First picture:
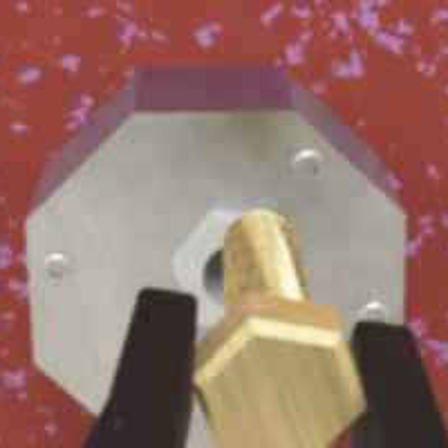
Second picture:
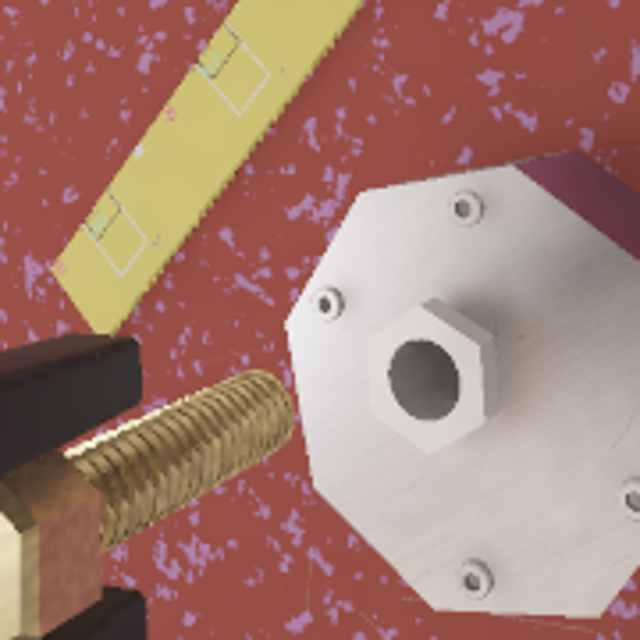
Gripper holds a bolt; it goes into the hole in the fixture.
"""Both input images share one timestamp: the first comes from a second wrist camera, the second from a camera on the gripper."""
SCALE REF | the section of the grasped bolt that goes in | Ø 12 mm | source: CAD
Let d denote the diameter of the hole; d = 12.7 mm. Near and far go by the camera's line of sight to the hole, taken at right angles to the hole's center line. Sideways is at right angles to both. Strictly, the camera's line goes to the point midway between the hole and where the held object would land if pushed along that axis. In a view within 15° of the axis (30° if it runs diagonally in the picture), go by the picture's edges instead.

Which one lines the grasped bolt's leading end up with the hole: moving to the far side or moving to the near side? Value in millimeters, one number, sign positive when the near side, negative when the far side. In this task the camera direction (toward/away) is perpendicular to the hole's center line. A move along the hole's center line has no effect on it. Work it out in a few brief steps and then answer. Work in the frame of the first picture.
The first picture: tip at (259, 244), hole at (238, 277)
The second picture: tip at (262, 409), hole at (423, 380)
Let g be the gap along the axis, d the offset away from the first picture's camera, and s the offset to the right in the first picture
s ≈ 4.0 mm
In the first picture it looks -4.7 mm out along the axis: 0.42 g + 0.91 d - 0.02 s = -4.7
In the second picture it looks 21.7 mm out along the axis: 0.55 g - 0.79 d - 0.25 s = 21.7
Solving: g = 20.4 mm, d = -14.5 mm
Answer: -14.5
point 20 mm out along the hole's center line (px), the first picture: (242, 330)
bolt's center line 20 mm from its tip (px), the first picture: (267, 301)
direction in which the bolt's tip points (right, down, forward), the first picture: [0.01, -0.27, 0.96]
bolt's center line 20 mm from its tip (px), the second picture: (160, 462)
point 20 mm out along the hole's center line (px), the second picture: (353, 423)
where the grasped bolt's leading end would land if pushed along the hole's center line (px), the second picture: (342, 368)
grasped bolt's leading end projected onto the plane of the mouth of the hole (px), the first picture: (253, 197)
